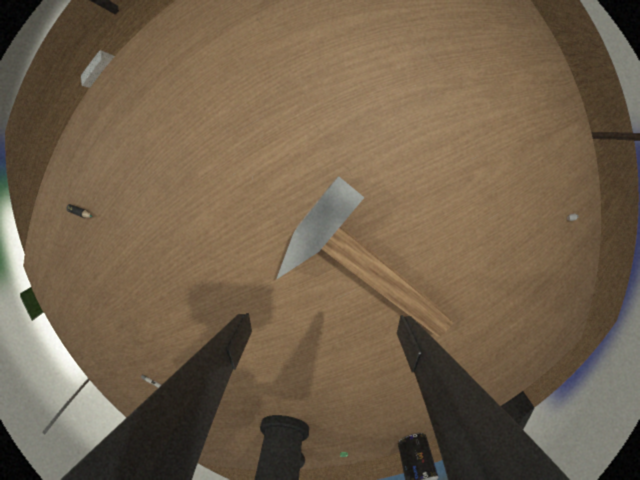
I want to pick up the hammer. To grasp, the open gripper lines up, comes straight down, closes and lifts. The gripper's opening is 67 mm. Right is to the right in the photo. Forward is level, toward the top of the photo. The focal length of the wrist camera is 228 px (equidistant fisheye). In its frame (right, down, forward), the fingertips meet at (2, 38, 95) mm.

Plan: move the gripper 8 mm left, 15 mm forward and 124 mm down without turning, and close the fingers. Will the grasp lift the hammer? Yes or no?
Yes
